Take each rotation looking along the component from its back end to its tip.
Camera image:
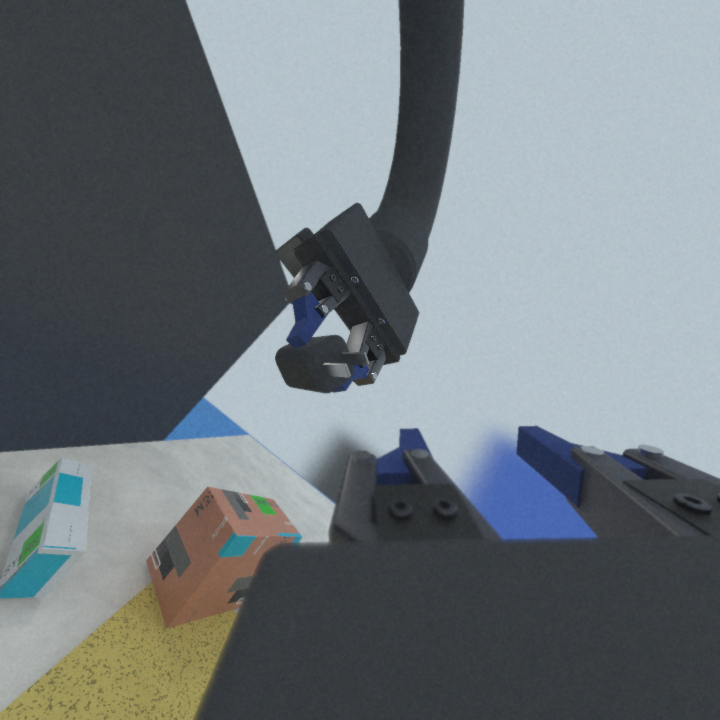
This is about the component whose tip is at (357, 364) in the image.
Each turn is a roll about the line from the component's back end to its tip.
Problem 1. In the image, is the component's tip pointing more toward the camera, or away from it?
Toward
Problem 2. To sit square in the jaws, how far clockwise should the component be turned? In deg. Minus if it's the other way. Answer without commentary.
20
